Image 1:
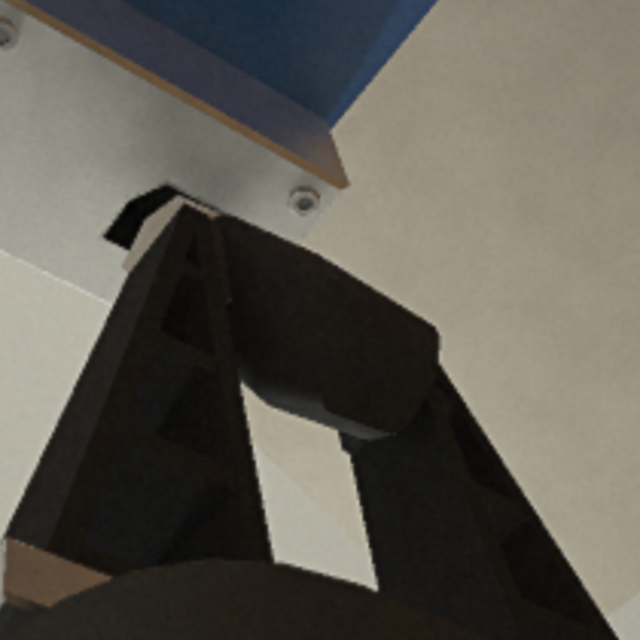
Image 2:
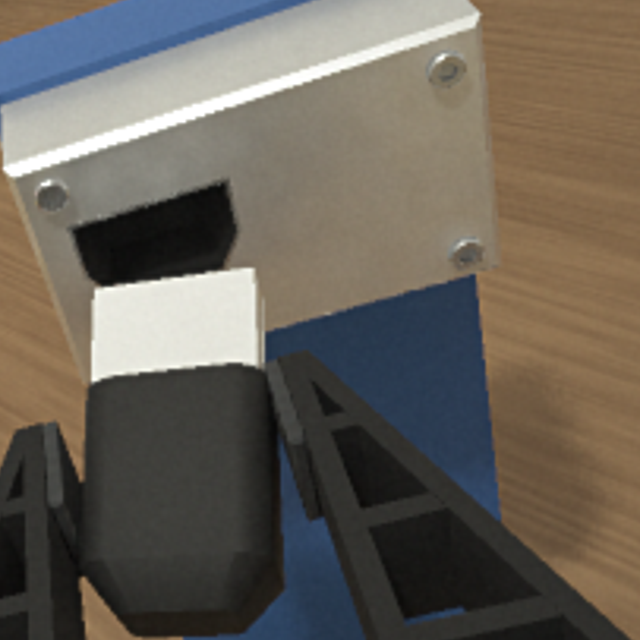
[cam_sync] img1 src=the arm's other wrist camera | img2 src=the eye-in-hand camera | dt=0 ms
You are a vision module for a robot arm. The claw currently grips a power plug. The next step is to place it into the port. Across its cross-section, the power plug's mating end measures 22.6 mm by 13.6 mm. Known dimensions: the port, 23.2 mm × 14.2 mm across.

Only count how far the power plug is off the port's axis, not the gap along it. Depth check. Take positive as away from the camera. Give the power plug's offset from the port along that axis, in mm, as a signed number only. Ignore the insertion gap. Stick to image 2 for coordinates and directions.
+4.2
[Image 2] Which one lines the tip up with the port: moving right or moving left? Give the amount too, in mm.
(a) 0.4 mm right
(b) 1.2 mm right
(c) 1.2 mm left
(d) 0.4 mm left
c
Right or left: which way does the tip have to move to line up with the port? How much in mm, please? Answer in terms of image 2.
left, 1.2 mm
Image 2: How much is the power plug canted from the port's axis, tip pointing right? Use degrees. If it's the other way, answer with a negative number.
12
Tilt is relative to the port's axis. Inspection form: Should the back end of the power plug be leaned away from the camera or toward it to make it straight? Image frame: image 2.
The back end should be leaned 23° toward the camera.
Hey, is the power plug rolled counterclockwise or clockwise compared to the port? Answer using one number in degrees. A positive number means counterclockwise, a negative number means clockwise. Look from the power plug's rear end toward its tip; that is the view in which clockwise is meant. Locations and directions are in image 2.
0
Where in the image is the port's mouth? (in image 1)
(183, 236)
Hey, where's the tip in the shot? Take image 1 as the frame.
(197, 250)
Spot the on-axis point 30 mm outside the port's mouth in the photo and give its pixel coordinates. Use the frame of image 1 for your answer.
(198, 351)
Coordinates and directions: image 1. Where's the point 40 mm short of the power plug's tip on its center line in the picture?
(342, 357)
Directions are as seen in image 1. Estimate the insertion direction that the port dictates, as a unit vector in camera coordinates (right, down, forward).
[-0.01, -0.61, 0.80]
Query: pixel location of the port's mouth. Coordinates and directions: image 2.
(159, 245)
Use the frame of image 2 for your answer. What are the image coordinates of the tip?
(182, 302)
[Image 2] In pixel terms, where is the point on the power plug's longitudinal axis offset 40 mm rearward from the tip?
(182, 563)
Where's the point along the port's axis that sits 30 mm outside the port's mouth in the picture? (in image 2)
(187, 361)
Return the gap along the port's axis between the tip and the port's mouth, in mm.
10.2 mm
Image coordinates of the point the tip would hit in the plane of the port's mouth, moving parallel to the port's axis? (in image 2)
(172, 266)
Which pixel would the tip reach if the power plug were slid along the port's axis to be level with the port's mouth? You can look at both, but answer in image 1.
(192, 215)
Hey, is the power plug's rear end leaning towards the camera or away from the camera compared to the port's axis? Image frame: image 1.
towards
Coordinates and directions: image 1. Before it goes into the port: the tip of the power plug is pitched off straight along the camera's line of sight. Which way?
Away from the lens
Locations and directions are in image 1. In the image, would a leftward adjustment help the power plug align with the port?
Yes
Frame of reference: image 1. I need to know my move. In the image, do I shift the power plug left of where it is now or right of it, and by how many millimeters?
Left of it, 1.9 mm
